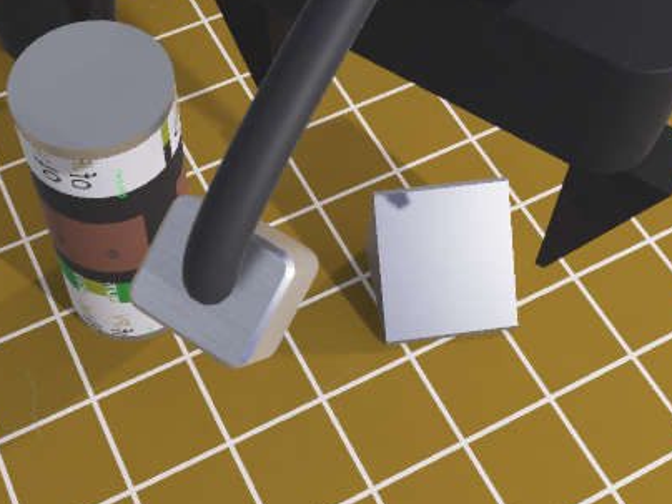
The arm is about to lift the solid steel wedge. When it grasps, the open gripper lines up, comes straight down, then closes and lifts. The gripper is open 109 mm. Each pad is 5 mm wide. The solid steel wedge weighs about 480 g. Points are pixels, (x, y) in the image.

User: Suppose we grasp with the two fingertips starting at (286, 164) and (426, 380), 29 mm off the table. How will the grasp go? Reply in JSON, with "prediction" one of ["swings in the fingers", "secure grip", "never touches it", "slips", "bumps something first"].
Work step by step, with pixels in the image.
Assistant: Way in: clear.
Between the pads: nothing. They close 10 mm to the side of it.
Answer: {"prediction": "never touches it"}
